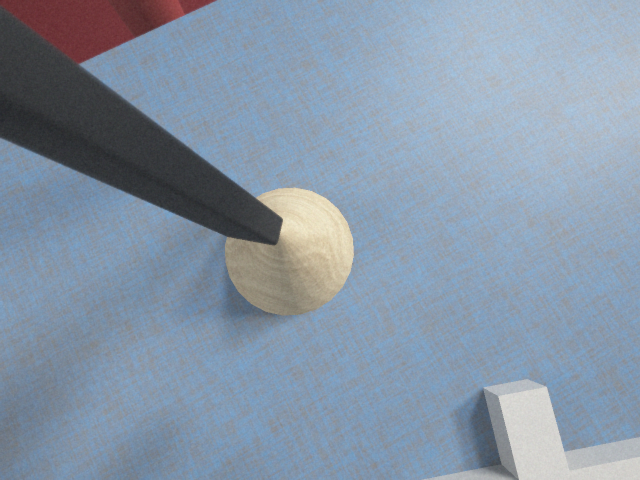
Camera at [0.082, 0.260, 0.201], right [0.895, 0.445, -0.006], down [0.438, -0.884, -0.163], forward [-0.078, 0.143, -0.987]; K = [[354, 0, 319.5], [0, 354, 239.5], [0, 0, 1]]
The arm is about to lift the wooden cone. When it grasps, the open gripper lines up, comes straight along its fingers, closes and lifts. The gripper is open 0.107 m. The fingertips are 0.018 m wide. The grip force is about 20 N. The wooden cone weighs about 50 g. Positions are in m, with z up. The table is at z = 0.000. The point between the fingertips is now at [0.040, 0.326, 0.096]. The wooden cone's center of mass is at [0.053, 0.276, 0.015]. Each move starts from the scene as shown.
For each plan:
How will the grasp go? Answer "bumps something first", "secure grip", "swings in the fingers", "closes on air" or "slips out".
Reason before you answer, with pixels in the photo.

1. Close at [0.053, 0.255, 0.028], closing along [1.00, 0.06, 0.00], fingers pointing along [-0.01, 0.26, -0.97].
Open fingertips: [167, 238] and [367, 326]
Their height above the table: 0.028 m
Way in: clear.
The fingers overlap it by 0.006 m from their tips.
They meet a corner or a slope.
That's too steep for friction to hold.
Answer: slips out

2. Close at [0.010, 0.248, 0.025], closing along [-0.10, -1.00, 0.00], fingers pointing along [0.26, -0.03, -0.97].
Open fingertips: [118, 349] and [243, 169]
Their height above the table: 0.025 m
Way in: clear.
Between the pads: nothing. They close 0.013 m short of it.
Answer: closes on air
